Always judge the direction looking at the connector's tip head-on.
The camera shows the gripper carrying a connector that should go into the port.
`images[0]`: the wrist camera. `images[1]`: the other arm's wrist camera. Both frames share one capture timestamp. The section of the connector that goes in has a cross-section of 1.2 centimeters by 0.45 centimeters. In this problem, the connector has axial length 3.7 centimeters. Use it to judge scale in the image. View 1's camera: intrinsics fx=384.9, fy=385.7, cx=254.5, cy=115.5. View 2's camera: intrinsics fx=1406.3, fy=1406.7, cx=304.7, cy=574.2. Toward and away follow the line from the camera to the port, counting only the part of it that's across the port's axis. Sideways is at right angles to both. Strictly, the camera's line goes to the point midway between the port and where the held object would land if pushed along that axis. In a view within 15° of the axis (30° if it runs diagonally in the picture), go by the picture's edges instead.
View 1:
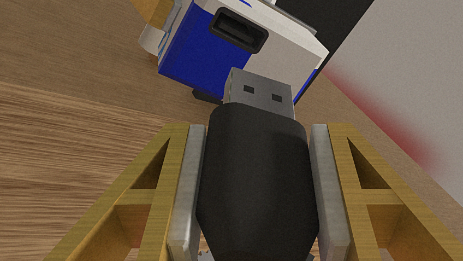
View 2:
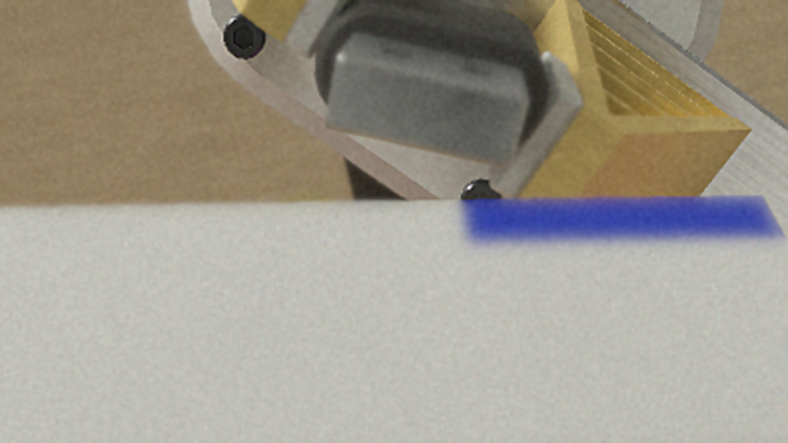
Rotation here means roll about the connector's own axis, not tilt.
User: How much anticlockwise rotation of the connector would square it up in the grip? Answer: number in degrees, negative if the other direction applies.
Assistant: -21

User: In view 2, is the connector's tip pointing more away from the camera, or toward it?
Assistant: Toward
